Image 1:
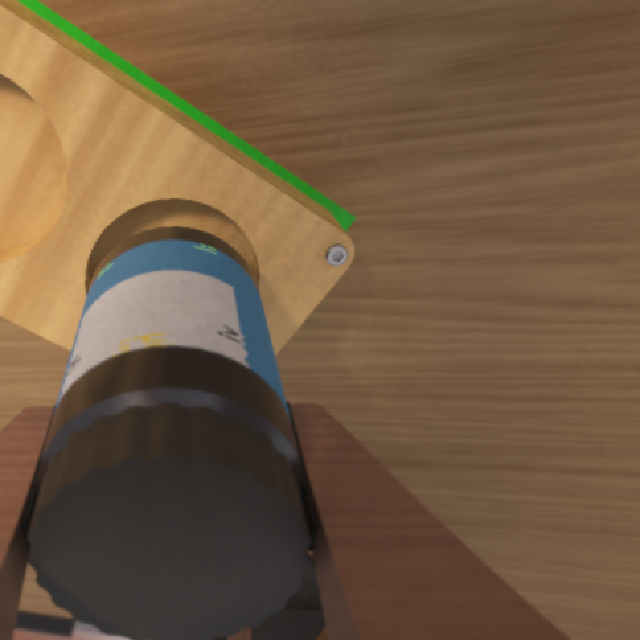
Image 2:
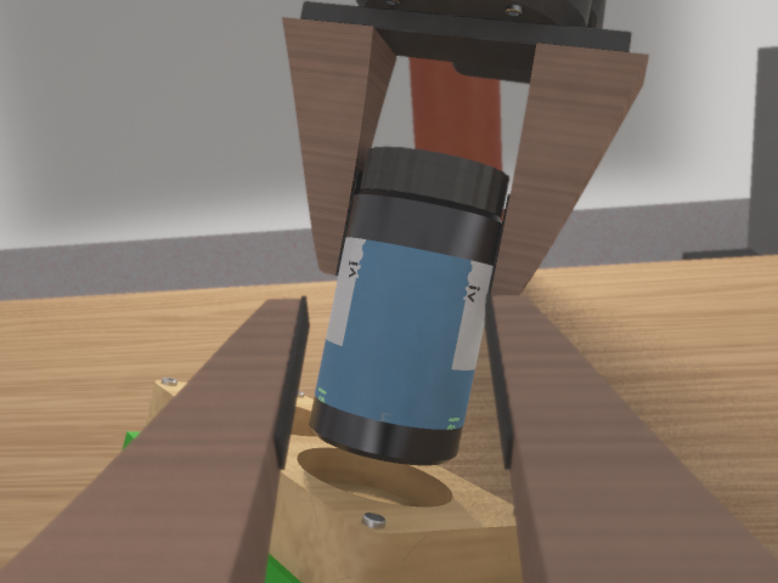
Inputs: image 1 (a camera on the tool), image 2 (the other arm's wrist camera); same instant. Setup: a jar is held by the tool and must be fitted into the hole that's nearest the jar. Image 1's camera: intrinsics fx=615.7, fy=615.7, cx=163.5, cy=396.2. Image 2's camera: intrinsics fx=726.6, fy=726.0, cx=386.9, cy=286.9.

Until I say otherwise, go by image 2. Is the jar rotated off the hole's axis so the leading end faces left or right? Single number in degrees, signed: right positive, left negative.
2.7

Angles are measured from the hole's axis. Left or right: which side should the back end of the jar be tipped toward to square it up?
Right

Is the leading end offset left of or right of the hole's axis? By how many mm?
0 mm

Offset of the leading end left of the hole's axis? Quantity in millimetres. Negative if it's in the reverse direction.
0
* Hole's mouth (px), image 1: (172, 286)
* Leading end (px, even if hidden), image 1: (173, 307)
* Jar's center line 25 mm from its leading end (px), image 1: (172, 356)
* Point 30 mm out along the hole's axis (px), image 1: (176, 339)
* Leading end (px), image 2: (381, 443)
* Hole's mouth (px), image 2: (375, 474)
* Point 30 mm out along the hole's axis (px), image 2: (399, 378)
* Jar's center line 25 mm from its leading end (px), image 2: (398, 361)
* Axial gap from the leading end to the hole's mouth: 10 mm
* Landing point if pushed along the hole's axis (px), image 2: (373, 475)
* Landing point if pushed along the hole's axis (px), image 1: (172, 290)

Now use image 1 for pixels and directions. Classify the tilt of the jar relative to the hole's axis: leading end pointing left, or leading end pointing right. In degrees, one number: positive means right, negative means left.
2.6

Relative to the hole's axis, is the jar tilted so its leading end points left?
No
